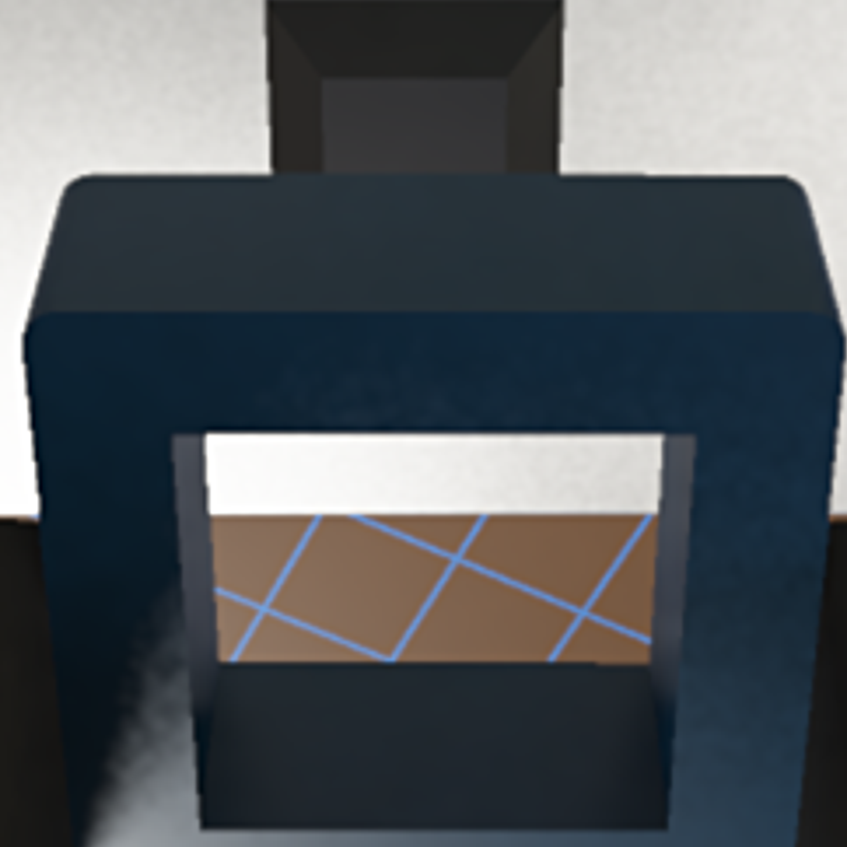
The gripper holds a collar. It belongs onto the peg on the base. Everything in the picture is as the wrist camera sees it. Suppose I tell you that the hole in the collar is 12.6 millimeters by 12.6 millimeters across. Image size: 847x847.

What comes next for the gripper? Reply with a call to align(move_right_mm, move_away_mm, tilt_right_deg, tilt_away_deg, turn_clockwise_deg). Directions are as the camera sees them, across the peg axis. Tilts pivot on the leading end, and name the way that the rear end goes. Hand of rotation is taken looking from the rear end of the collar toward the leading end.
align(-0.7, -0.1, 0, 0, 0)
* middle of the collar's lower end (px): [434, 483]
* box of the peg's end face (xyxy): [321, 78, 507, 242]
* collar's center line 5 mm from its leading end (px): [433, 588]
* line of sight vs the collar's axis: 34°
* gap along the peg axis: 20 mm
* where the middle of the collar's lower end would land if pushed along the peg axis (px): [434, 166]
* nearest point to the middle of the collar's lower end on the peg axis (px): [409, 478]
